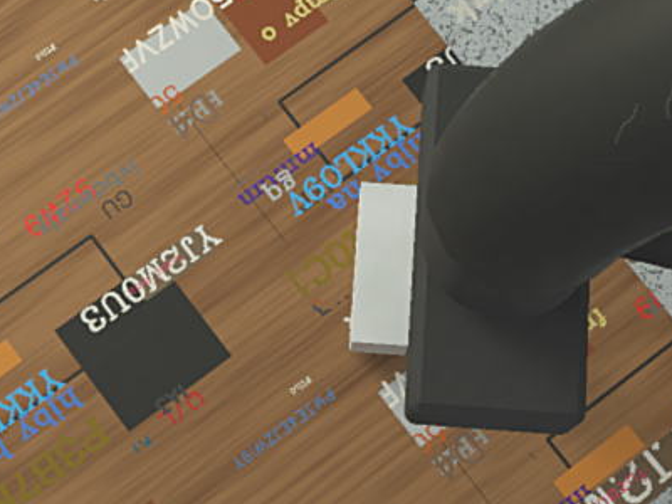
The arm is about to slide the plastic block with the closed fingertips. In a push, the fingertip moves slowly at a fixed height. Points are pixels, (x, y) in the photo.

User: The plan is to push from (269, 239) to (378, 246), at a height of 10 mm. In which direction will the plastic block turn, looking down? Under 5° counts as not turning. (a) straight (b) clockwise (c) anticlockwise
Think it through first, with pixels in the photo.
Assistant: In the photo, it goes mostly right.
The center of mass is at (383, 269).
The push's line passes above the center of mass.
Pushing right, above the center of mass, turns it clockwise.
Answer: b
